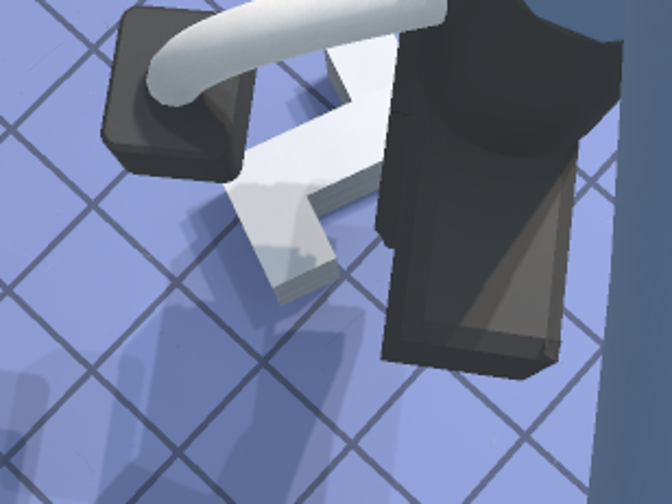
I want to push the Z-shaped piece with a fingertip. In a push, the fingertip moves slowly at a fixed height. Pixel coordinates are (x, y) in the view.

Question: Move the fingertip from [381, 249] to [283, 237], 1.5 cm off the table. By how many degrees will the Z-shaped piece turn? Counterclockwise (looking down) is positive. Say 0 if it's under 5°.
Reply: -25
